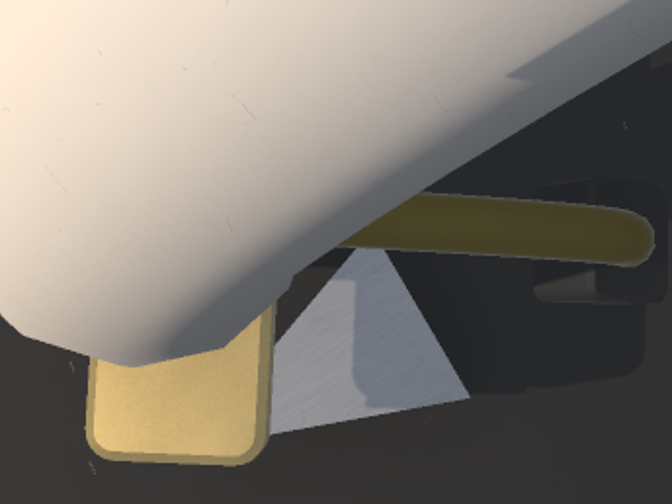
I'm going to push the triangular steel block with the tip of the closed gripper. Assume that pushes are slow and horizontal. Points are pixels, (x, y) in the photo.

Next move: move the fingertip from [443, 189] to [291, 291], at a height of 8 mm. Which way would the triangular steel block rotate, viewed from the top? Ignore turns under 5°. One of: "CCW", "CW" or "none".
CCW
